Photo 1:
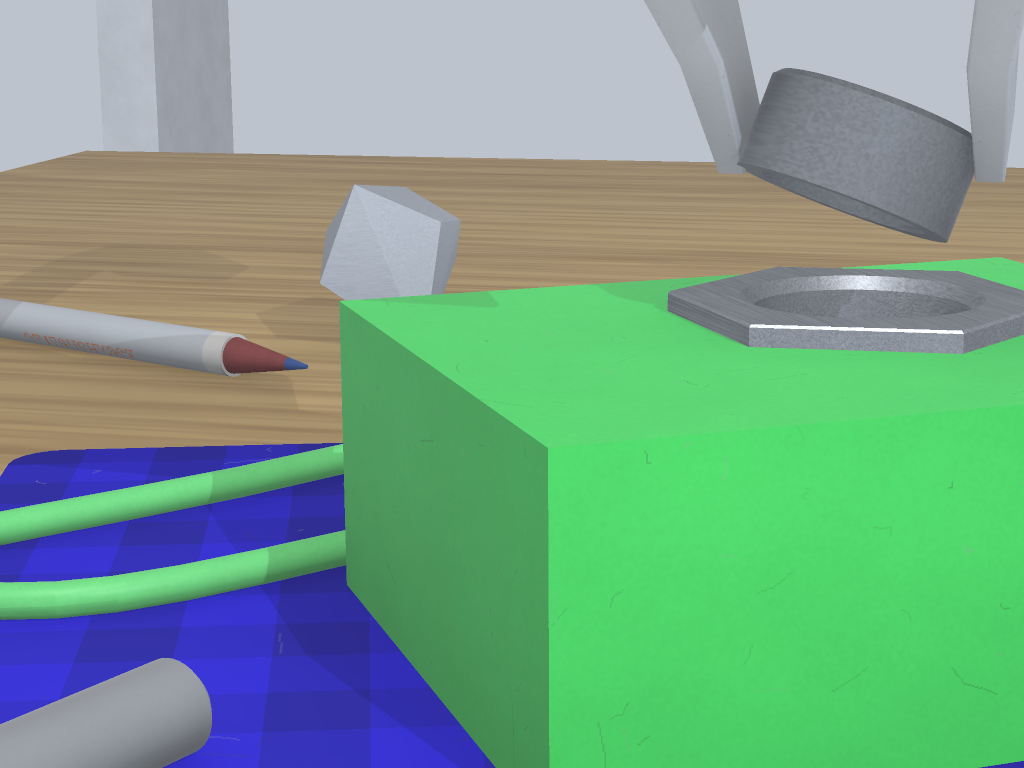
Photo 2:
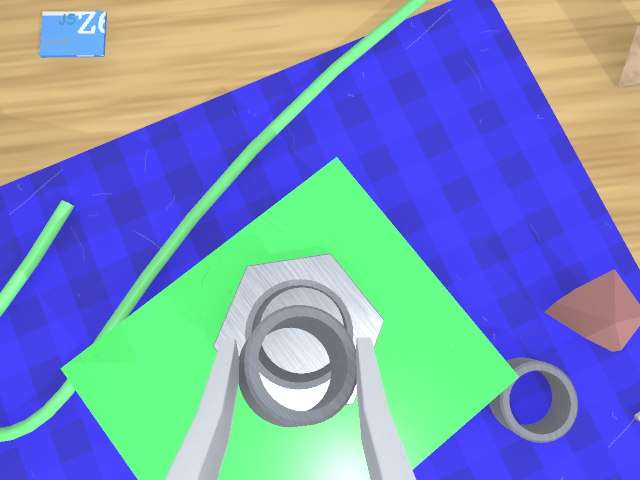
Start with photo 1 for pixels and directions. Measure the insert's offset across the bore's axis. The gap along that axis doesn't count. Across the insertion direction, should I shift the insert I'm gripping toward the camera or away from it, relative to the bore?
I should shift it away from the camera.
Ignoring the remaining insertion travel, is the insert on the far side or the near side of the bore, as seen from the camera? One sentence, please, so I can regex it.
It is on the near side.
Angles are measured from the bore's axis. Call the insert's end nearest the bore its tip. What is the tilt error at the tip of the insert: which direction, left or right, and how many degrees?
Left, 20°
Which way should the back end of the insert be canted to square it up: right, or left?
It should be canted left.
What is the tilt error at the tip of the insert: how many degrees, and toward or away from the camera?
12° toward the camera
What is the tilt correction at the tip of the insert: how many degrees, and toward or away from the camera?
12° away from the camera
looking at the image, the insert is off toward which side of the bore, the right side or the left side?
the left side
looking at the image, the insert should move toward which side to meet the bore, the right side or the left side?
the right side
